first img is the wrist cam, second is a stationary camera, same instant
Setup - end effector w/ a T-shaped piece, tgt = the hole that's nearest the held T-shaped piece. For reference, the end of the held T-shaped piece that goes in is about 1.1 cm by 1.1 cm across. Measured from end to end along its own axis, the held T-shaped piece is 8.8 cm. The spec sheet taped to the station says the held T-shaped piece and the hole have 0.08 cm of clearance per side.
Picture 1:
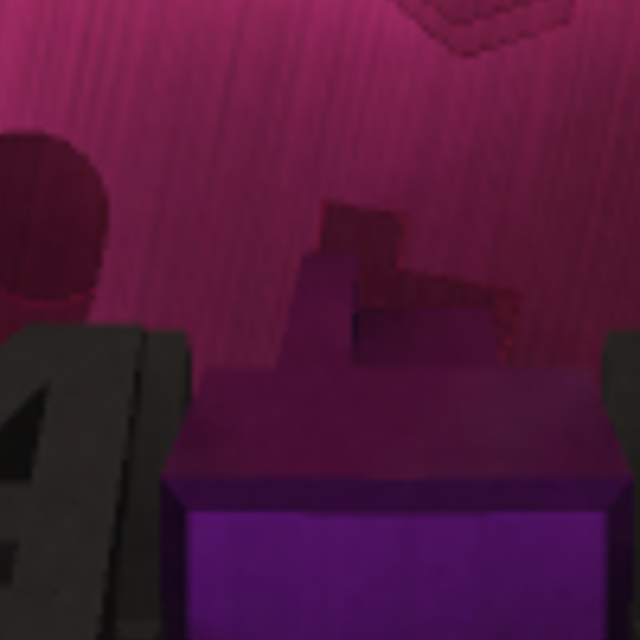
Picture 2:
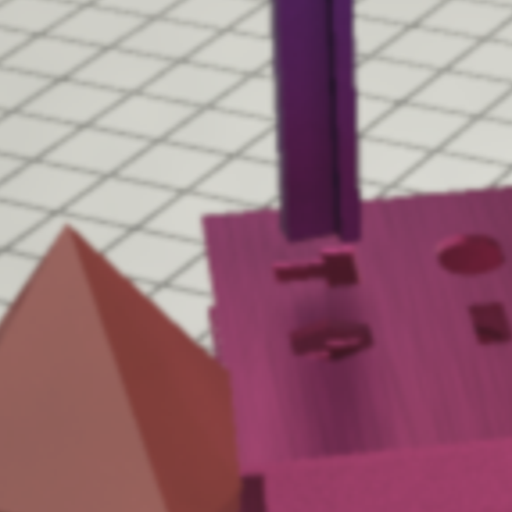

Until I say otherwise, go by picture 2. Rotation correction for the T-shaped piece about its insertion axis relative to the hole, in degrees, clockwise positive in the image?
+11
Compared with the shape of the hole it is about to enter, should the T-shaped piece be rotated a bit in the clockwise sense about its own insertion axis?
Yes
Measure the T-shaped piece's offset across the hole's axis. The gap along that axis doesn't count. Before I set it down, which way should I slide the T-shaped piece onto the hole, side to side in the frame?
Left
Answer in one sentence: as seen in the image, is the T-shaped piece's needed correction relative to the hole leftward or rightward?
Its needed correction is leftward.
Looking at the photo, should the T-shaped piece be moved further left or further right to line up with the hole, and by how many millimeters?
Further left, 1 mm
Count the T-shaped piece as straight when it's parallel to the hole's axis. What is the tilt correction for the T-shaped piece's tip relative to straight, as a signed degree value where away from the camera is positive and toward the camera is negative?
-4°
